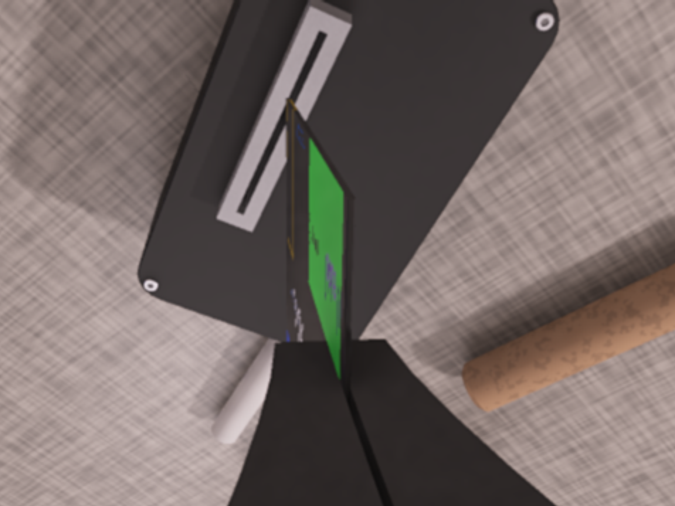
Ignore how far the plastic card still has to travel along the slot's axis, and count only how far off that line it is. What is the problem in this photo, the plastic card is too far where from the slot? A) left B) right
B
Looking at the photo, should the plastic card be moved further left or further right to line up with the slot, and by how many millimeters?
Further left, 4.6 mm
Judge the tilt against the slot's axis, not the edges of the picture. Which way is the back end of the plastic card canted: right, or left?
It's canted right.
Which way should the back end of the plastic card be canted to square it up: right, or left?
It should be canted left.
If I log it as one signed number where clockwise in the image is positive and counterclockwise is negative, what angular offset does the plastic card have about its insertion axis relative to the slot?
-23.1°
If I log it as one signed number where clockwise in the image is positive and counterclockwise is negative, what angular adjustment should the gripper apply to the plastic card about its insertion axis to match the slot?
23.1°
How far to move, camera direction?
2.8 mm away from the camera.
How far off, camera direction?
2.8 mm too close to the camera.
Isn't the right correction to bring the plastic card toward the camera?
No
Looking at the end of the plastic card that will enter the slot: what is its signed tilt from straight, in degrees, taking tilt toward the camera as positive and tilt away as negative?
-19.1°
